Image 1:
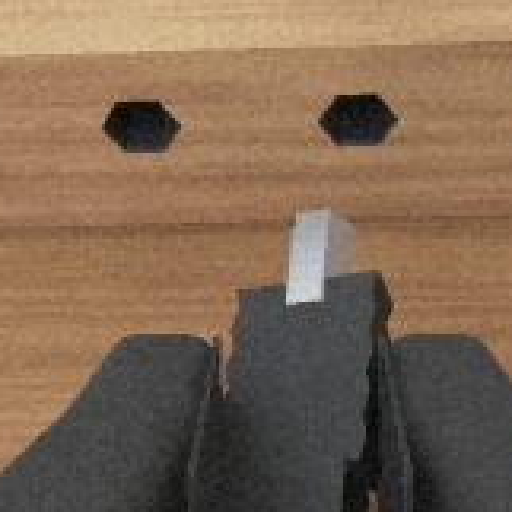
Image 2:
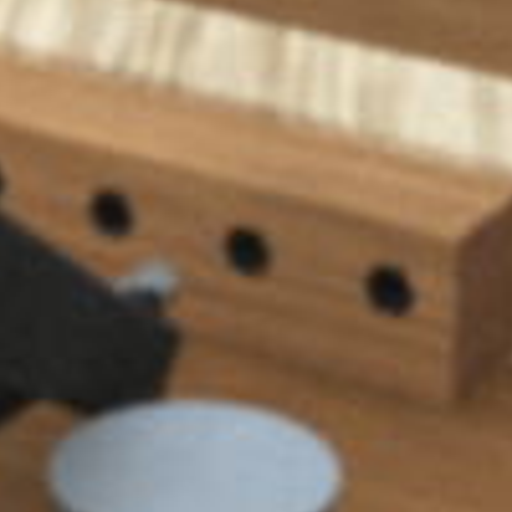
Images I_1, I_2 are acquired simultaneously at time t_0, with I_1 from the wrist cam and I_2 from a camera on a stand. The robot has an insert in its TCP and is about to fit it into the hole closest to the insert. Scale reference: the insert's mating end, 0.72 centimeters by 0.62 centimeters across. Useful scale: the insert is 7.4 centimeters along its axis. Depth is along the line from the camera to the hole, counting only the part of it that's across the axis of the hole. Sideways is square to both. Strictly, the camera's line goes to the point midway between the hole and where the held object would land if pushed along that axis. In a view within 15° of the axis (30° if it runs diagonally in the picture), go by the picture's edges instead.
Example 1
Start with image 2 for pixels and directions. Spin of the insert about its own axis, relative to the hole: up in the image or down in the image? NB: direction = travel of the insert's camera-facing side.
up
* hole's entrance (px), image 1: [358, 121]
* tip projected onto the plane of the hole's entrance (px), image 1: [321, 118]
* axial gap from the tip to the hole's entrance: 17.1 mm
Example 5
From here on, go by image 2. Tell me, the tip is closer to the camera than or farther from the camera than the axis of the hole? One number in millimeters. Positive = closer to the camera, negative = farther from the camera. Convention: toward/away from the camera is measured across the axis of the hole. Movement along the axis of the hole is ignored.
-2.7
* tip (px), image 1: [322, 229]
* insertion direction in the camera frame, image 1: [0.00, -0.75, 0.66]
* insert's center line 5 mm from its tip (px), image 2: [142, 294]
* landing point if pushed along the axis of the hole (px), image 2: [223, 241]
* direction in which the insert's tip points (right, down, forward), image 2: [0.61, -0.24, 0.75]
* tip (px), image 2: [163, 282]
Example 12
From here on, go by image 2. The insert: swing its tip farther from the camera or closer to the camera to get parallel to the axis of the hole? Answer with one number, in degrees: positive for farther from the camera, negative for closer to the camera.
4
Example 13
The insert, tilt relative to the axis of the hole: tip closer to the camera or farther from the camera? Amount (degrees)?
closer, 4 deg
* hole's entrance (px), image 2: [247, 251]
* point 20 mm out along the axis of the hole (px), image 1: [362, 252]
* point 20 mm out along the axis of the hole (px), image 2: [176, 300]
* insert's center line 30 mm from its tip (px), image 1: [296, 469]
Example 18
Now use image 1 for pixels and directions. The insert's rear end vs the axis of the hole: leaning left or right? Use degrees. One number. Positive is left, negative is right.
5
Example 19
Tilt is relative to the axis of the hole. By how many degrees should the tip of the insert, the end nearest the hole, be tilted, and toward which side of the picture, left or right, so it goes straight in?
5° to the left
